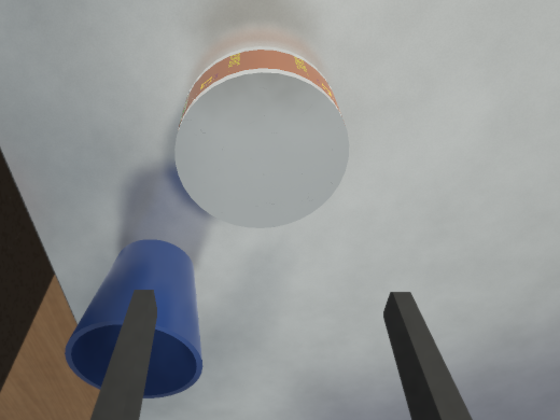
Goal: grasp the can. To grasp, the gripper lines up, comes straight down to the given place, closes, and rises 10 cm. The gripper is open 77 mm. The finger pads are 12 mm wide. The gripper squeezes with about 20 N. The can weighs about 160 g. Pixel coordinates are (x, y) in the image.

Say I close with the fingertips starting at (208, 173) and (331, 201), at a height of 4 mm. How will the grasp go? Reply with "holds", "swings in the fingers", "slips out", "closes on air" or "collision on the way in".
collision on the way in
